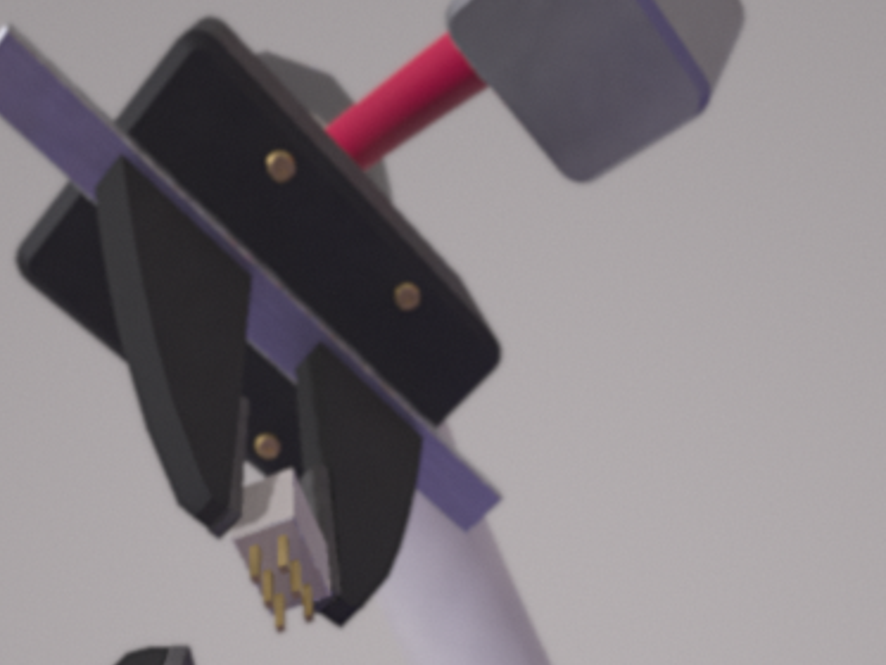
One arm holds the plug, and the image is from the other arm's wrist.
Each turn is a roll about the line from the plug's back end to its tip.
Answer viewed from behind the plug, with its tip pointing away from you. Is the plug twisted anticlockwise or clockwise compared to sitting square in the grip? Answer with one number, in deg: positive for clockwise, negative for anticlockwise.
-26
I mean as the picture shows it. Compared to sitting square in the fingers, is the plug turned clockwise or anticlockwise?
clockwise
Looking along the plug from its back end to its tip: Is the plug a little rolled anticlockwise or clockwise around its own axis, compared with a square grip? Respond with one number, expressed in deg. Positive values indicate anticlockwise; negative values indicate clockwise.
26
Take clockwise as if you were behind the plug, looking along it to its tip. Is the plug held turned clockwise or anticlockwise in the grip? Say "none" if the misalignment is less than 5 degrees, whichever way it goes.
anticlockwise
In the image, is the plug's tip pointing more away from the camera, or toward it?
toward
